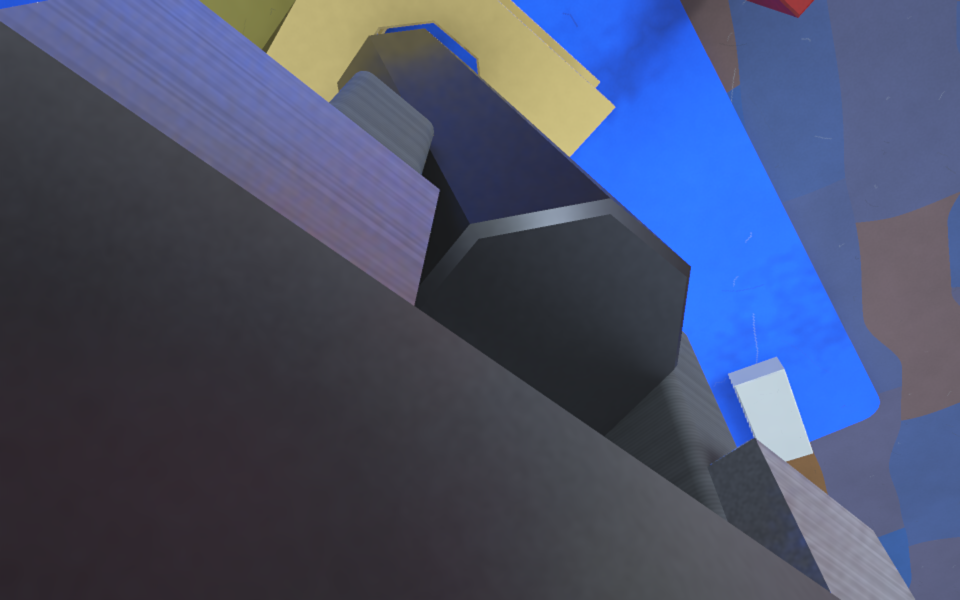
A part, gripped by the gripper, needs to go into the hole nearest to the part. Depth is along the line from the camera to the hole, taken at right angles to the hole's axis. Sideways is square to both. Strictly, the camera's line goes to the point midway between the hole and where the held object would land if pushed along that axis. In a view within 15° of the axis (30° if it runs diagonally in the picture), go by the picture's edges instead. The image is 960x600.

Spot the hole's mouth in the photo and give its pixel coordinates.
(417, 93)

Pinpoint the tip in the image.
(406, 100)

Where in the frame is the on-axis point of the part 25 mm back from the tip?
(421, 127)

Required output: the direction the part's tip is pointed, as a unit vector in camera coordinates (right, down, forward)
[-0.24, -0.53, 0.81]

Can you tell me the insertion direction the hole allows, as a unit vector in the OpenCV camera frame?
[0.03, -0.55, 0.84]

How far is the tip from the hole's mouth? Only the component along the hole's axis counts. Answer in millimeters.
11.6 mm

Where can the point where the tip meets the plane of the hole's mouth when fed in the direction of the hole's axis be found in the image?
(412, 89)

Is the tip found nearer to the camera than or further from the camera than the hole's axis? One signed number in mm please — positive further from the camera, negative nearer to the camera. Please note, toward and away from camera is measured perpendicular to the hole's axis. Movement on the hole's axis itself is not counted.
-0.2

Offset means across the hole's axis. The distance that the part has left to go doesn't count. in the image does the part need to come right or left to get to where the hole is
right

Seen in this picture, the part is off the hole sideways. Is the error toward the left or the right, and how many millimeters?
Toward the left, 1.9 mm

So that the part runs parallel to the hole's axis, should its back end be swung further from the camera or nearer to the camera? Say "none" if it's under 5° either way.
Further

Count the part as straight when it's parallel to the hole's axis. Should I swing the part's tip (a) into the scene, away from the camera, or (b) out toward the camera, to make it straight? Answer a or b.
b

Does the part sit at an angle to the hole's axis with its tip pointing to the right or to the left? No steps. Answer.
Left

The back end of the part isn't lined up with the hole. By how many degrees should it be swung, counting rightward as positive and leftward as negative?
-13°
